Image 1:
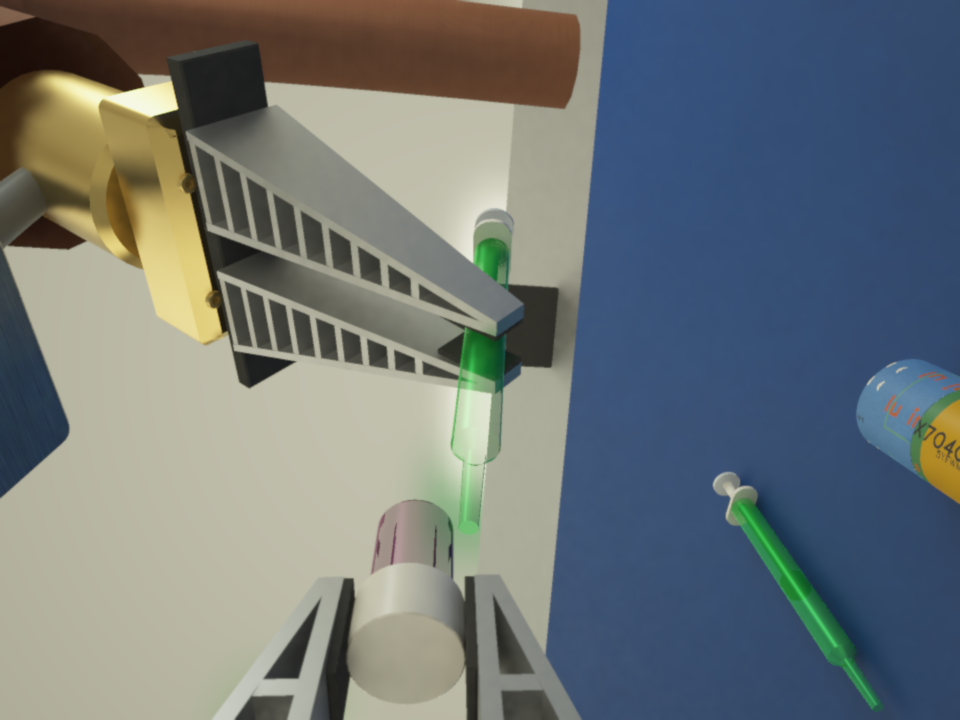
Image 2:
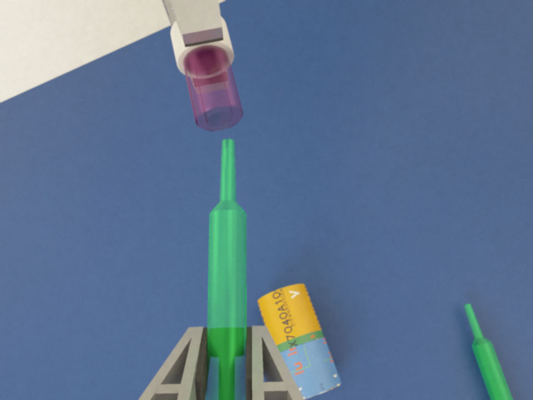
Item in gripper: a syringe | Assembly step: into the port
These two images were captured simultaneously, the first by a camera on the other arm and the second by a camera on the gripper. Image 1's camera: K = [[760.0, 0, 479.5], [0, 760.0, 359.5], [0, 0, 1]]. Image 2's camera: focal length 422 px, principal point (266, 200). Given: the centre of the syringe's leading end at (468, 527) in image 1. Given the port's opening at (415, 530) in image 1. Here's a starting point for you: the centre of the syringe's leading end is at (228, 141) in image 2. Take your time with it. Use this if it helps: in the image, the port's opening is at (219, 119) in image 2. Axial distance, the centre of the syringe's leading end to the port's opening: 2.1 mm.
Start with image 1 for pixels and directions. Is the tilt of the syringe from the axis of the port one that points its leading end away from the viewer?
yes
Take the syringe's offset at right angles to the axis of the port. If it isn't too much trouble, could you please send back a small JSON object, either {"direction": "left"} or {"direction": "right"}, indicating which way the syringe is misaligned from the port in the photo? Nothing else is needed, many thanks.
{"direction": "right"}
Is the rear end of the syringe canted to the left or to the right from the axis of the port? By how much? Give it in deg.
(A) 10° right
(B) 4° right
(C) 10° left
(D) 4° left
B
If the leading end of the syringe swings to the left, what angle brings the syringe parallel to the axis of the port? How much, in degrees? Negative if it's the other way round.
-4
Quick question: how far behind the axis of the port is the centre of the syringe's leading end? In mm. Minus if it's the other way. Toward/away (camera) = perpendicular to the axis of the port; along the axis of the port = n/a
0.9
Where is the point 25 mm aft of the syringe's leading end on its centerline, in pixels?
(477, 426)
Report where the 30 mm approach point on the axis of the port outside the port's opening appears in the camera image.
(422, 438)
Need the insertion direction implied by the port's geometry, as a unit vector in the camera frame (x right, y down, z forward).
[0.03, 0.39, -0.92]
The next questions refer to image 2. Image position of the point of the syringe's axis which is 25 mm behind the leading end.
(227, 236)
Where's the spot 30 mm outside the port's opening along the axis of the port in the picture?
(247, 235)
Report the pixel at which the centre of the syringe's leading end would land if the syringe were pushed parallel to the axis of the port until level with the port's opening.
(226, 134)
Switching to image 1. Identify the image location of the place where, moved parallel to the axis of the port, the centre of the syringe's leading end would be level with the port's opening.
(468, 535)
